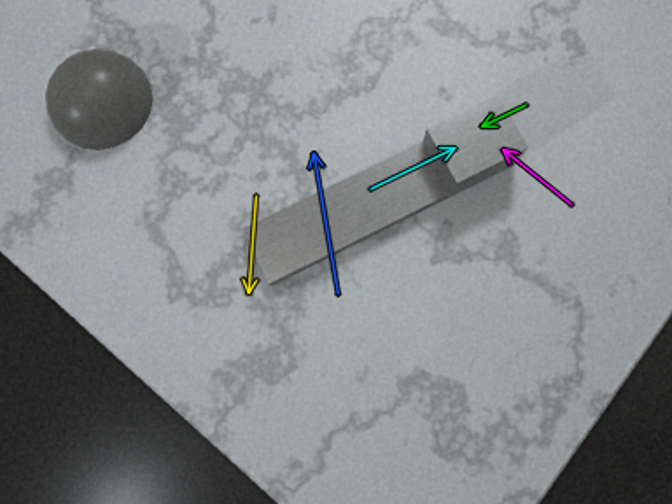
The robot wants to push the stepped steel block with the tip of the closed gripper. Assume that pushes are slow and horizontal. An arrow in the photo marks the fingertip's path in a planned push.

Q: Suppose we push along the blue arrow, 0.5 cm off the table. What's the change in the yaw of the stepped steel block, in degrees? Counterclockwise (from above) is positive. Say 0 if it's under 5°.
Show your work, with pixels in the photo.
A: The push goes from (338, 294) to (313, 153).
In the photo, it goes mostly up.
The center of mass is at (414, 177). Projected to the push's height, it's at (413, 181).
The push's line passes left of the center of mass.
Pushing up, left of the center of mass, turns it clockwise.
Answer: -41
